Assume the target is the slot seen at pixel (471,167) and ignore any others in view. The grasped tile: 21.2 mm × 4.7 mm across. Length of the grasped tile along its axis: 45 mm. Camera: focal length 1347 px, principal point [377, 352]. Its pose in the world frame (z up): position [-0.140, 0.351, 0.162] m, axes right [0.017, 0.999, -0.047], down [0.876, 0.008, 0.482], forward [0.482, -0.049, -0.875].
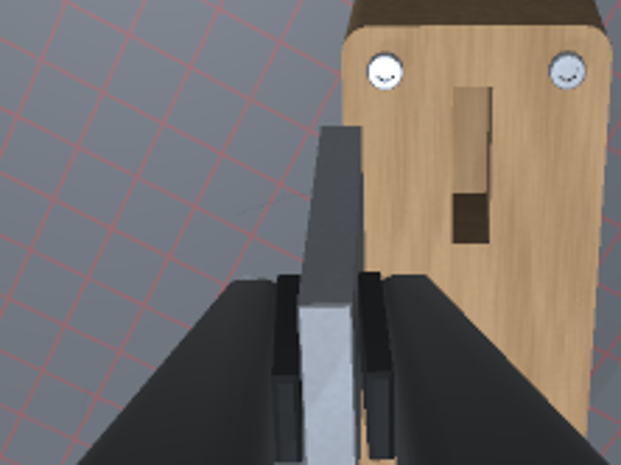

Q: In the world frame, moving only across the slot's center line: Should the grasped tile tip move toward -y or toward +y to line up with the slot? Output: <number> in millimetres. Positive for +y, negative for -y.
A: +15
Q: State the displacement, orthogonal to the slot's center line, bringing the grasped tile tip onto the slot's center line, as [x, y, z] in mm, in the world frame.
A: [1.8, 15.2, 0.0]
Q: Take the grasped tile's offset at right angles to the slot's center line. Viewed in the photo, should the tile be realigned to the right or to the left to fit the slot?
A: Right
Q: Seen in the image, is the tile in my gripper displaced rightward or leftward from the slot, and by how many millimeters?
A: Leftward, 15 mm
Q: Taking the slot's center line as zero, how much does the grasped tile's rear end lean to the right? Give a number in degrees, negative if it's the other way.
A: +2
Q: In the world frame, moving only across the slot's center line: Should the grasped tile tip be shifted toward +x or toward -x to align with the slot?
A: +x
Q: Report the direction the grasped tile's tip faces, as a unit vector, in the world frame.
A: [0.00, -0.04, -1.00]
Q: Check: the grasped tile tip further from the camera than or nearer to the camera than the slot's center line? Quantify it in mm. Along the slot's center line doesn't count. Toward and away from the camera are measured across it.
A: Nearer, 1 mm
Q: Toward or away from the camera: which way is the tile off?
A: Toward the camera
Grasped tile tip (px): [344, 212]
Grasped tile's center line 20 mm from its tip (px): [338, 287]
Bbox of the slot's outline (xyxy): [451, 86, 493, 244]
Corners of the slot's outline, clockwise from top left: [452, 86], [493, 86], [489, 244], [451, 243]
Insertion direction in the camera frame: [0.05, -0.48, 0.87]
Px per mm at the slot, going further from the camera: 7.3
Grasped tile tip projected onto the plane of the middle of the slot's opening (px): [354, 154]
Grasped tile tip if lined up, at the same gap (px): [473, 227]
